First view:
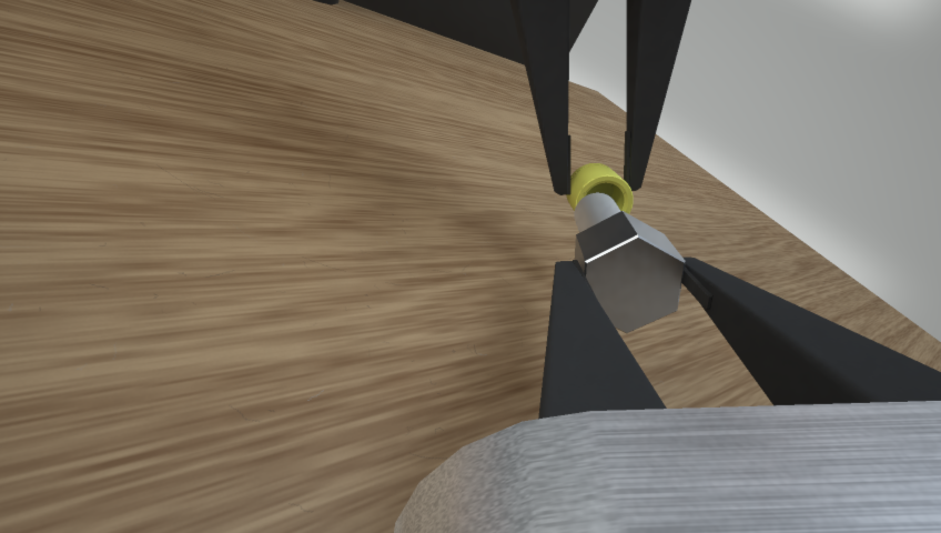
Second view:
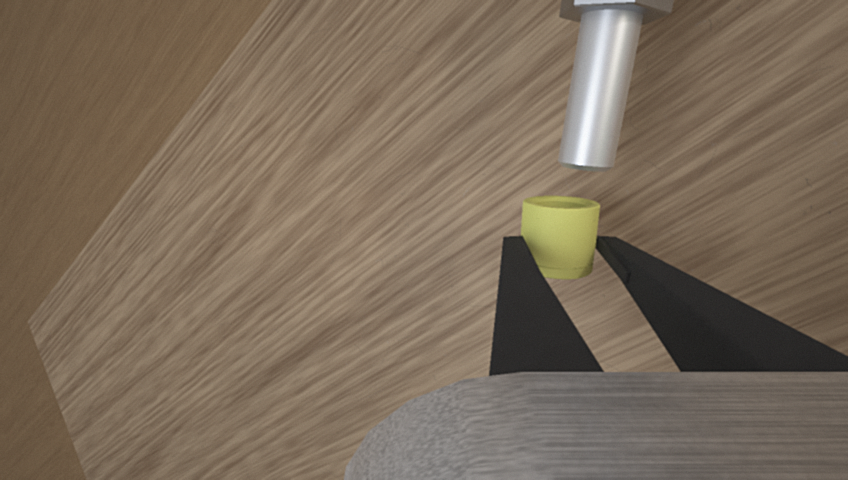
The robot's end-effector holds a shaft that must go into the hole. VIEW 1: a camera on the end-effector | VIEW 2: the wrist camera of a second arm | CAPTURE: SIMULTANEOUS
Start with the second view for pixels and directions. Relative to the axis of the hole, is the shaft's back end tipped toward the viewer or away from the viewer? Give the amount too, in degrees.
Away, 1°
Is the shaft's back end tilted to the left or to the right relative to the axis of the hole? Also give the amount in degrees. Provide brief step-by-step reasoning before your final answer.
Leading end at [584, 168]
30 mm back along its center line: [601, 74]
If it were straight, that would be at [593, 74]
The difference has a component of 7.4 px to the right
At about 3.33 px/mm, that's 7.4 / 3.33 = 2.2 mm
Its back end leans asin(2.2 / 30) = 4° that way, so its leading end points to the left
Answer: Right, 4°
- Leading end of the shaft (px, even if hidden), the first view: [595, 212]
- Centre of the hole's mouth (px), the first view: [604, 203]
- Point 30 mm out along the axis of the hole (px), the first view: [624, 226]
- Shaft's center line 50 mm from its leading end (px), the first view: [618, 260]
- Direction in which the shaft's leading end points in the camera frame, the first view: [0.07, -0.42, 0.90]
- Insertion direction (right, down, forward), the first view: [-0.01, -0.42, 0.91]
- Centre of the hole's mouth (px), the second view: [560, 201]
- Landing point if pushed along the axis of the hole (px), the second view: [580, 201]
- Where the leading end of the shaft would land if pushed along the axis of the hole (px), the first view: [589, 204]
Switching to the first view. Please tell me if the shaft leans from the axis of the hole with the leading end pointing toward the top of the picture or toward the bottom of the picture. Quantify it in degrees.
0°
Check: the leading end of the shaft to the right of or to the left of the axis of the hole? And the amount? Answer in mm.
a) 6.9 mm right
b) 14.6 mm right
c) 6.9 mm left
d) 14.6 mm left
c
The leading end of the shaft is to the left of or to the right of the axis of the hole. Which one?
Left
